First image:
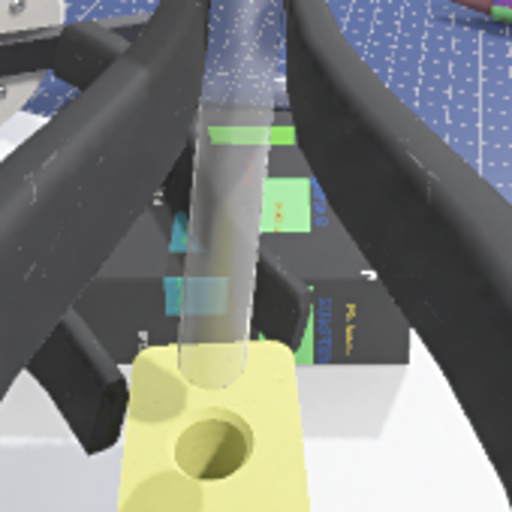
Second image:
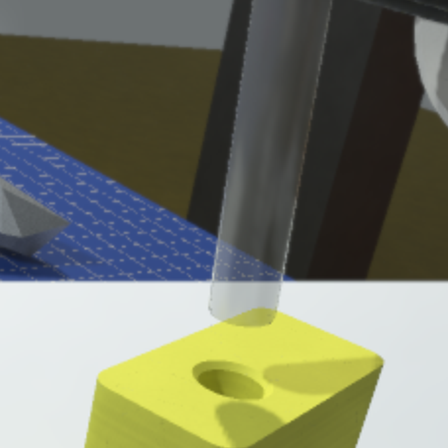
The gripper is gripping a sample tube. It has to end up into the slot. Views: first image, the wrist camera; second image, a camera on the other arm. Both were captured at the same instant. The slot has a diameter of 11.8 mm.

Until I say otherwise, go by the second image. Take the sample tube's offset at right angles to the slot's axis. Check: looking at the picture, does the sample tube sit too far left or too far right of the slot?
Too far left
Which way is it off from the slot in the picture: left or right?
Left
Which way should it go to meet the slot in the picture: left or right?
Right
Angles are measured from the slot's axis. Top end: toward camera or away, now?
away
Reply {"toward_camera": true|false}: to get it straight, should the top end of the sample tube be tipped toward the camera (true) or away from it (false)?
{"toward_camera": true}
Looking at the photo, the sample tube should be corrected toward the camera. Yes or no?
No
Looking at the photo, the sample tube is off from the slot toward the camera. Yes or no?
Yes
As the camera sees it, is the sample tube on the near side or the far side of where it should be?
the near side
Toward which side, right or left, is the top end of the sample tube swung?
left
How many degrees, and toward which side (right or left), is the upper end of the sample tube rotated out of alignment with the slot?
5° to the left
